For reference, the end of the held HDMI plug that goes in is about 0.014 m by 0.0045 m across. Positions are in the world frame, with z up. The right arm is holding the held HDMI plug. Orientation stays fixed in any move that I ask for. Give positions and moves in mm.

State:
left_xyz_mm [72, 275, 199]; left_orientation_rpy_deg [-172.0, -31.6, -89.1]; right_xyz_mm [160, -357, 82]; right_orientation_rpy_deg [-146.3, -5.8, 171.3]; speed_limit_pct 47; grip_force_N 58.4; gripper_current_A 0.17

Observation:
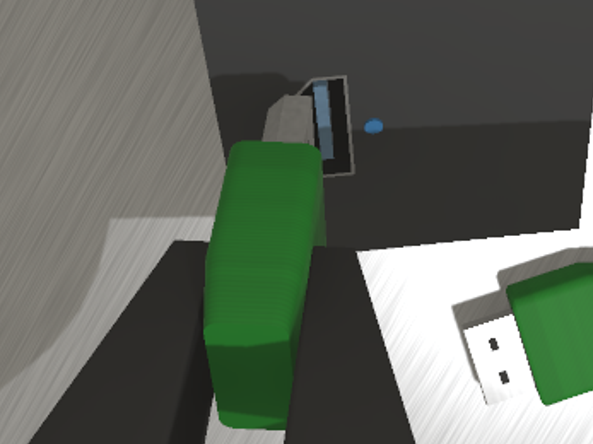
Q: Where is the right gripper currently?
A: [160, -357, 82]
